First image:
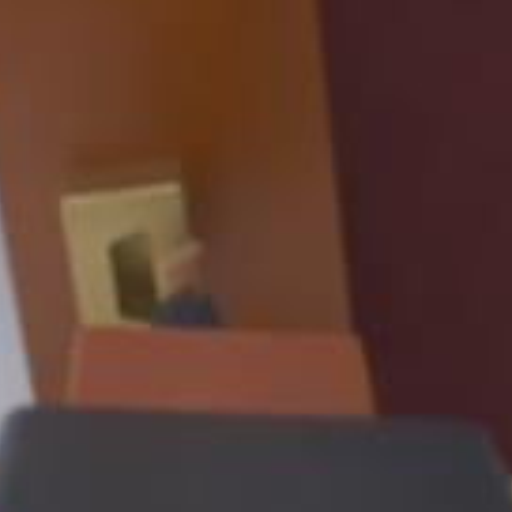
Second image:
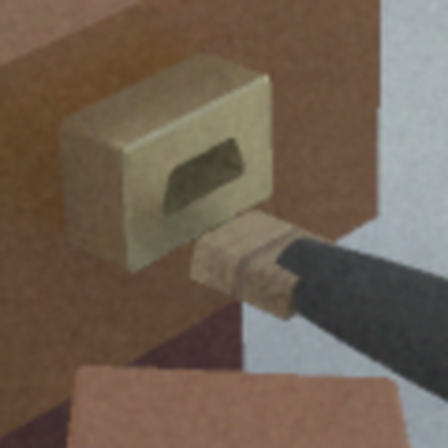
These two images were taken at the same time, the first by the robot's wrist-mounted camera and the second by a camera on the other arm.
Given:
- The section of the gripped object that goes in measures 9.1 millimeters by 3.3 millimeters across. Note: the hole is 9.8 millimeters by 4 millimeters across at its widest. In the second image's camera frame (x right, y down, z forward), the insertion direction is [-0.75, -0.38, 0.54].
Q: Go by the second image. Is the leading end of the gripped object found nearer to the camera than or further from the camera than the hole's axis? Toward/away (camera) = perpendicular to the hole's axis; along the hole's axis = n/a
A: Further
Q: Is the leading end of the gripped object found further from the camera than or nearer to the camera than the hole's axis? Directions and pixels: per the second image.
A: Further
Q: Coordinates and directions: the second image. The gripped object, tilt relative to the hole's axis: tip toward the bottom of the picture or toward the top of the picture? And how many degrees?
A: 0 degrees
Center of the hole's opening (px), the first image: [134, 279]
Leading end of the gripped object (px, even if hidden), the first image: [187, 286]
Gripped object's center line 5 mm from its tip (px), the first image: [187, 307]
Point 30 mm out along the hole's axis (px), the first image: [126, 421]
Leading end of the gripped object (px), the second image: [226, 240]
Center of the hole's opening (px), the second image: [203, 174]
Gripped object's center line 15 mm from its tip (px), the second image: [369, 303]
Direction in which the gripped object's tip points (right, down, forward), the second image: [-0.75, -0.38, 0.54]
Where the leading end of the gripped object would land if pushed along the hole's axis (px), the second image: [202, 230]
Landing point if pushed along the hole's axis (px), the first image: [187, 275]
